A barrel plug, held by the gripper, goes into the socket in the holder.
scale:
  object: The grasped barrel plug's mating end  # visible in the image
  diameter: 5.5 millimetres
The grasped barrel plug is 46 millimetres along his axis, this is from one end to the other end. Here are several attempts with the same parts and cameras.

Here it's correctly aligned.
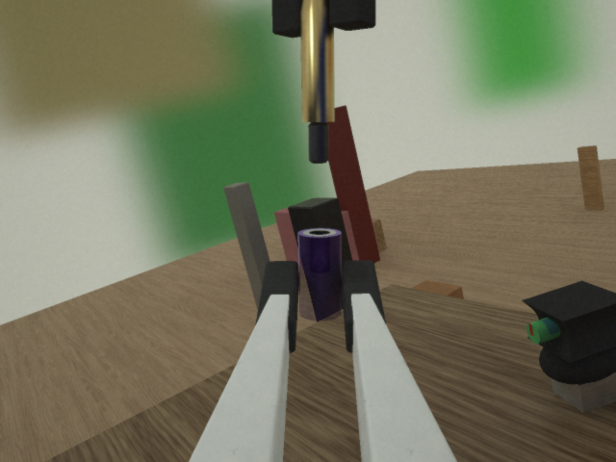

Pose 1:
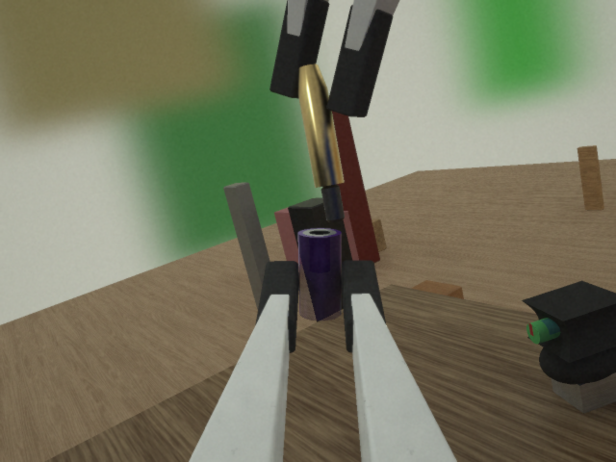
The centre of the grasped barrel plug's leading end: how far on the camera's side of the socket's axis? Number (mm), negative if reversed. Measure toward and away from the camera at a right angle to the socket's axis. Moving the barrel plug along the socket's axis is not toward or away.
-8.5
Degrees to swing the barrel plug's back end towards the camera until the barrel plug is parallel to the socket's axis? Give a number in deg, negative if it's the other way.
6
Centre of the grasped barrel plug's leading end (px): [336, 221]
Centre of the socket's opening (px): [319, 232]
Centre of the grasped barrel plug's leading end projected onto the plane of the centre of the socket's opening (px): [336, 226]
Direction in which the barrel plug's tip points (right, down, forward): [0.18, 0.98, 0.09]

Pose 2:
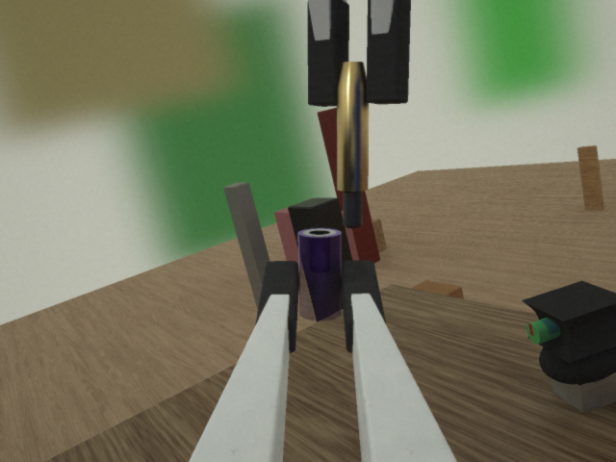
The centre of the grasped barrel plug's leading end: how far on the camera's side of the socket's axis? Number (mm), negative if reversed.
-4.5
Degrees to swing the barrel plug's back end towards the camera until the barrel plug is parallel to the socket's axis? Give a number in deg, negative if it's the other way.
0
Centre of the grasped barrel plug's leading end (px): [352, 227]
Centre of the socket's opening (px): [319, 232]
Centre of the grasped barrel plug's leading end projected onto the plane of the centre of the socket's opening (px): [352, 229]
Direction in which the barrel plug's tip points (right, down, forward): [0.02, 0.98, 0.20]

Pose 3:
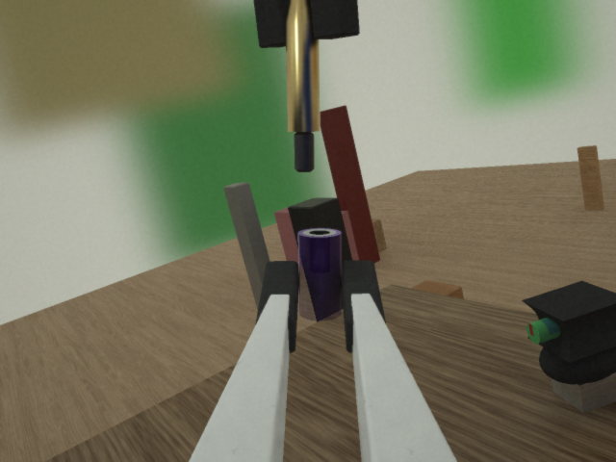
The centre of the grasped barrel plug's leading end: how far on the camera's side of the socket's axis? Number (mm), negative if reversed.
-1.4
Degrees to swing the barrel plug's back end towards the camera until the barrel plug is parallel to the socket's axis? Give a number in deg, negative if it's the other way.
0
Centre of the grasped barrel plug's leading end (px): [304, 171]
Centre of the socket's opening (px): [319, 232]
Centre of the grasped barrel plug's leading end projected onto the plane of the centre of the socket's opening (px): [305, 231]
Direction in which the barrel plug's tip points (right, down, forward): [0.02, 0.98, 0.20]

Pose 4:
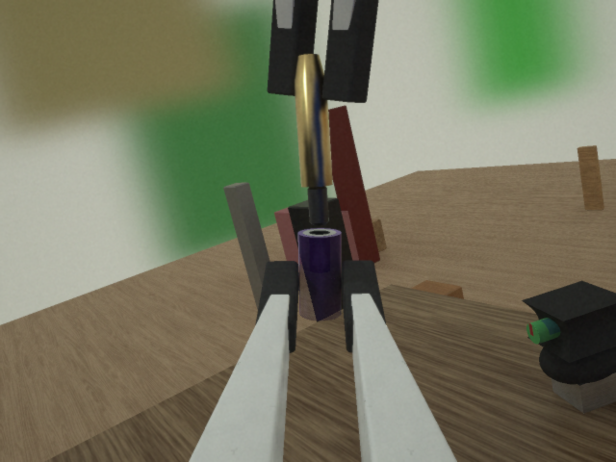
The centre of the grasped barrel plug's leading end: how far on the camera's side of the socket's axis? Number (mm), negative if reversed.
0.0
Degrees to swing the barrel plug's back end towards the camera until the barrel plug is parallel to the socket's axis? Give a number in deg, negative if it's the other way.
2
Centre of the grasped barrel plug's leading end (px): [319, 224]
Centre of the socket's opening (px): [319, 232]
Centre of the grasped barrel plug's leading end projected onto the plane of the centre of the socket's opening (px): [319, 232]
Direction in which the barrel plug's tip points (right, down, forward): [0.07, 0.98, 0.17]

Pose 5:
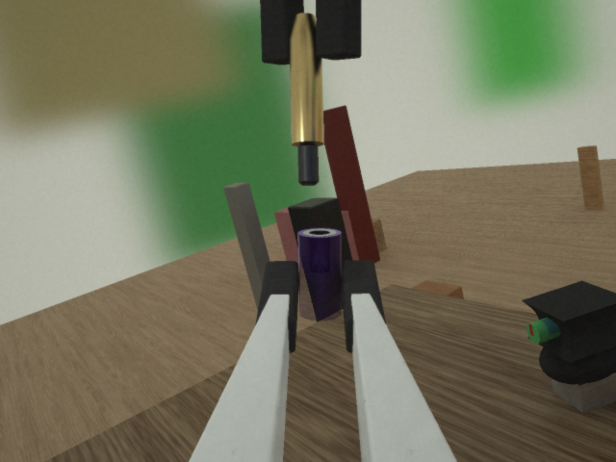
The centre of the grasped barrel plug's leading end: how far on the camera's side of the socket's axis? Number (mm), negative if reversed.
4.6
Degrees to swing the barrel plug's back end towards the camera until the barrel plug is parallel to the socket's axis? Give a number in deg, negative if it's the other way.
14
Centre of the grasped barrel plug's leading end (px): [308, 185]
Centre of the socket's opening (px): [319, 232]
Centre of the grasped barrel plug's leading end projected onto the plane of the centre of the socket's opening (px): [309, 236]
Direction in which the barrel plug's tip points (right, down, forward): [0.02, 1.00, -0.04]

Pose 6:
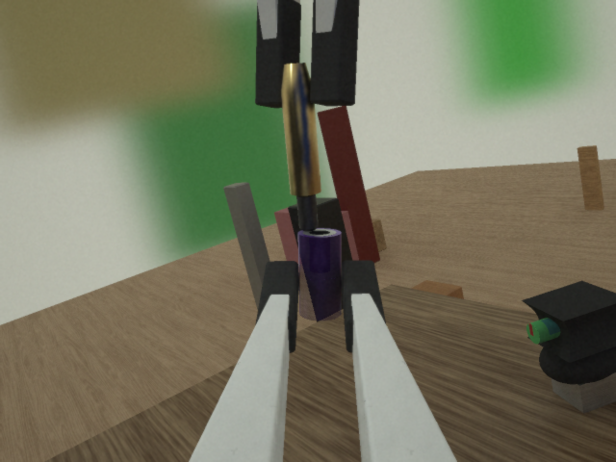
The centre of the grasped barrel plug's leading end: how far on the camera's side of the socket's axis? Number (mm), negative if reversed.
-2.9
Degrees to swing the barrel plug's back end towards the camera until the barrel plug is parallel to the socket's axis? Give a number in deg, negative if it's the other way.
-5
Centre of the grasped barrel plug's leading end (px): [309, 229]
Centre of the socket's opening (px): [319, 232]
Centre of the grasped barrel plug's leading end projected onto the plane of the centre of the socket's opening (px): [309, 230]
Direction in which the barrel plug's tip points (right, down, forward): [0.08, 0.95, 0.29]
